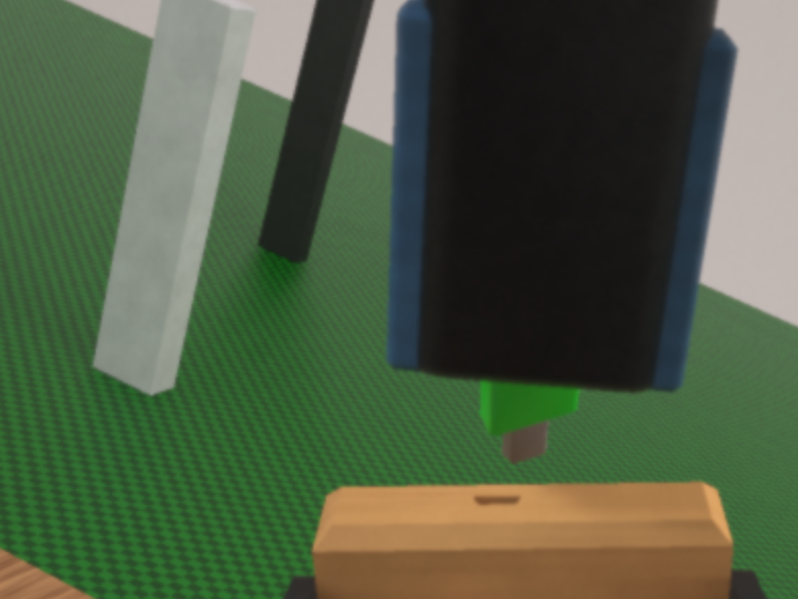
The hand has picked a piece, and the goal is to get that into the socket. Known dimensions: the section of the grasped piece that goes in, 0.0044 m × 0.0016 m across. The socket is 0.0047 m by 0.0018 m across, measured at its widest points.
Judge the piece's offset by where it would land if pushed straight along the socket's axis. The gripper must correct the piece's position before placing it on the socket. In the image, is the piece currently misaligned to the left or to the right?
To the right
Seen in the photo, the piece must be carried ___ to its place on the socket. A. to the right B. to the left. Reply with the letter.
B
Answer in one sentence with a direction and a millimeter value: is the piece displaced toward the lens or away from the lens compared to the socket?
It is displaced 1.9 mm away from the lens.
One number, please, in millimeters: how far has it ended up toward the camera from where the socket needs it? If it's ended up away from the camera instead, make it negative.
-1.9 mm
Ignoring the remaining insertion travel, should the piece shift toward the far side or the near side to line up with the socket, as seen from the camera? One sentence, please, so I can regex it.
It should shift toward the near side.
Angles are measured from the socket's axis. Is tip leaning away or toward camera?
away
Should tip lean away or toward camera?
toward
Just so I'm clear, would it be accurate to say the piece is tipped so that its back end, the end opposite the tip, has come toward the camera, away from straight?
Yes
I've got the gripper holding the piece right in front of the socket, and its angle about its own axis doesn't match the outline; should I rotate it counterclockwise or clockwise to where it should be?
Rotate it 22° clockwise.
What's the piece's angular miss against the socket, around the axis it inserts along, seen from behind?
22 degrees counterclockwise
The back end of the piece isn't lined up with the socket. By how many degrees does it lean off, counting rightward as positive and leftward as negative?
+2°
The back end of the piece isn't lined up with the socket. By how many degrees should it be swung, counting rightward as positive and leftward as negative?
-2°
